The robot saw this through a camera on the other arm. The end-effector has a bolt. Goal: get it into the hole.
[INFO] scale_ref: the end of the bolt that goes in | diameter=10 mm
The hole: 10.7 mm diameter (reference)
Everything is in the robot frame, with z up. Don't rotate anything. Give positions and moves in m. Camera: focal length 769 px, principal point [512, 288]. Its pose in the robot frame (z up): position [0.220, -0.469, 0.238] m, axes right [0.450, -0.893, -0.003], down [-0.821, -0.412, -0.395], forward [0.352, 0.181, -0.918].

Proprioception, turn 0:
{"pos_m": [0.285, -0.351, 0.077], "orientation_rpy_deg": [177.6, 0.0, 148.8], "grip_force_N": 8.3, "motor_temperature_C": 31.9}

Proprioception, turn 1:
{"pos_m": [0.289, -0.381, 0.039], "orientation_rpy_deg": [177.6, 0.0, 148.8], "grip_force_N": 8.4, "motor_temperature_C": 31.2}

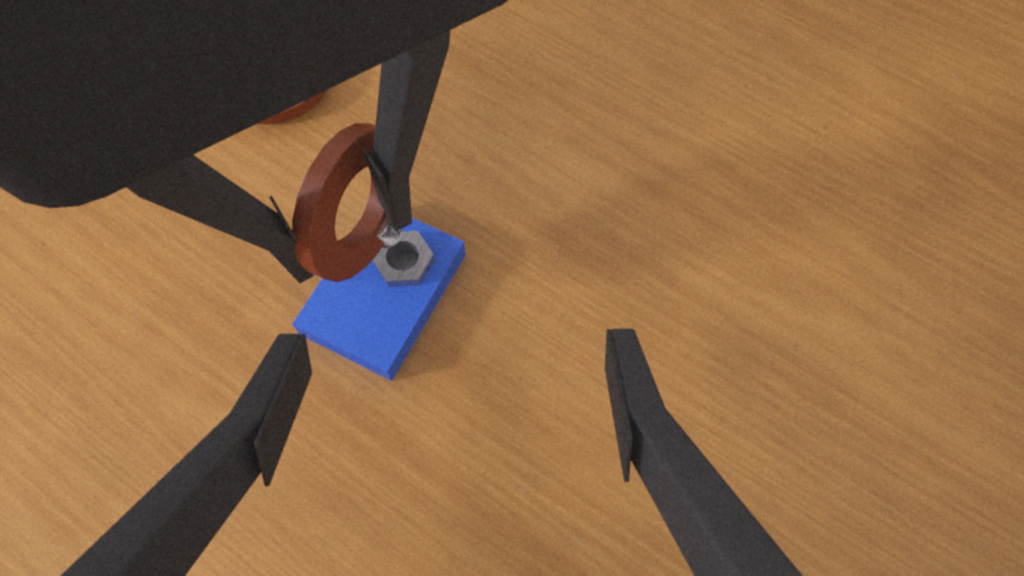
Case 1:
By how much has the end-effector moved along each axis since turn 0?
[0.004, -0.030, -0.038]

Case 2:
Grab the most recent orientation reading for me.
[177.6, 0.0, 148.8]

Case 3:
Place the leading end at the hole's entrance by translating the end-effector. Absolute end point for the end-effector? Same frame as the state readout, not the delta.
[0.289, -0.385, 0.028]
